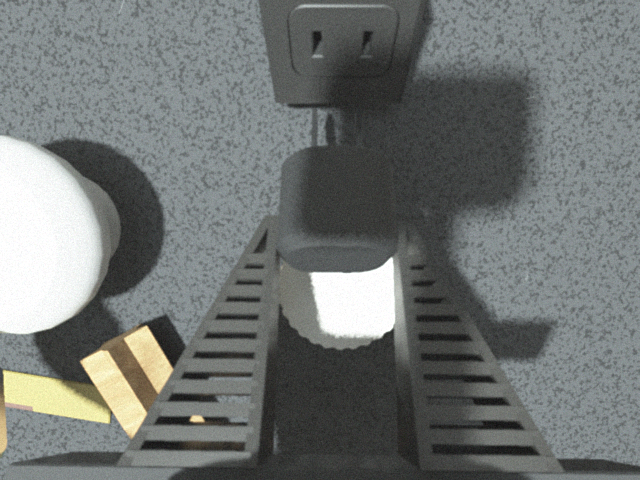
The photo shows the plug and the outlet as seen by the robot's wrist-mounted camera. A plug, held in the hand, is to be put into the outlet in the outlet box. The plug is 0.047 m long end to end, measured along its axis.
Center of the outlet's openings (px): (342, 44)
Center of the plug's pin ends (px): (336, 114)
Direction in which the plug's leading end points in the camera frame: [0.01, -0.93, 0.38]
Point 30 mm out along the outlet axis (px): (343, 141)
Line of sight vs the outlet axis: 40°
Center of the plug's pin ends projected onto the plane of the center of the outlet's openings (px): (336, 103)
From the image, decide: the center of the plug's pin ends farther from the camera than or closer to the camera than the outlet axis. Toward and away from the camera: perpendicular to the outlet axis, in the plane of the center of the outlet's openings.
Farther
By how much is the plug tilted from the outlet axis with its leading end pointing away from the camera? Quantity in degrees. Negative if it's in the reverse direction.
0
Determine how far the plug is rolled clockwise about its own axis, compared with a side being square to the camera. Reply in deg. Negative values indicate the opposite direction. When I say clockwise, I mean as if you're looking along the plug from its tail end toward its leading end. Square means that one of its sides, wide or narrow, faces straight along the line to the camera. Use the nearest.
1
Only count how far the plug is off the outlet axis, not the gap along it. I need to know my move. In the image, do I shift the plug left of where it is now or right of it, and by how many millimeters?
Right of it, 2 mm
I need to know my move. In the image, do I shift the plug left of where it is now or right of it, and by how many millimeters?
Right of it, 2 mm
